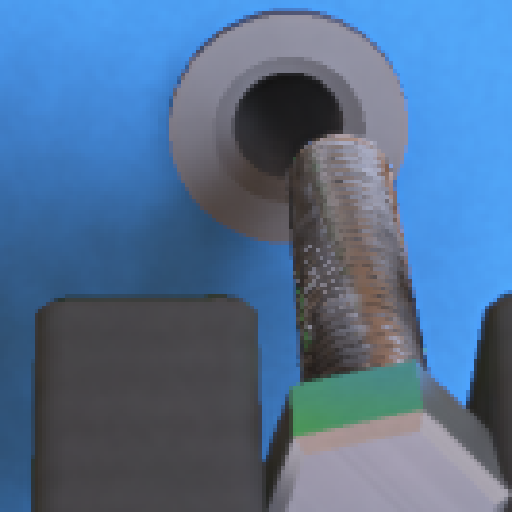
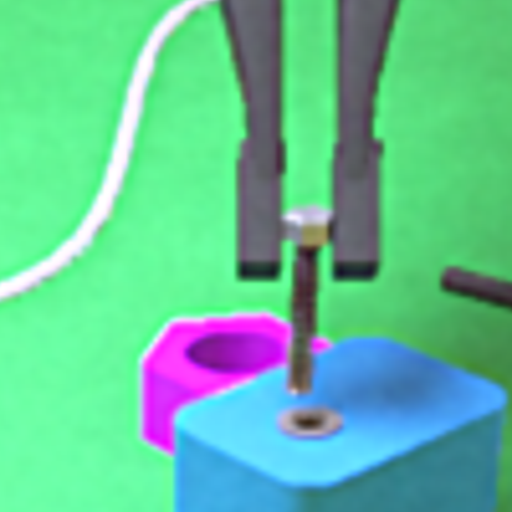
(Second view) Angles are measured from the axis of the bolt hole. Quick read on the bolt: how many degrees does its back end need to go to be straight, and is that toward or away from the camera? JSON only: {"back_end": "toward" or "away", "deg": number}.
{"back_end": "toward", "deg": 5}

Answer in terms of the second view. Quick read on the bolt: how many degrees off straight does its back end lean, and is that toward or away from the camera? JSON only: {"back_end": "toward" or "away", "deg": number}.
{"back_end": "away", "deg": 5}

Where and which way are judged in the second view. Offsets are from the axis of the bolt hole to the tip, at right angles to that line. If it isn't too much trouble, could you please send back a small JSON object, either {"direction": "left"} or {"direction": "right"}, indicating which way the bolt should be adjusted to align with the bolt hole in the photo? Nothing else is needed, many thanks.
{"direction": "right"}

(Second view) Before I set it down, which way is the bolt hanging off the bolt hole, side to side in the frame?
Left

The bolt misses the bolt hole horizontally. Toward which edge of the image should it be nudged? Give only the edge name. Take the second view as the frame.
right

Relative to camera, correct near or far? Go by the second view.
Near

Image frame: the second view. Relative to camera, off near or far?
Far

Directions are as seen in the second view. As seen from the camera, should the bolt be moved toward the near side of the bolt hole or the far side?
near
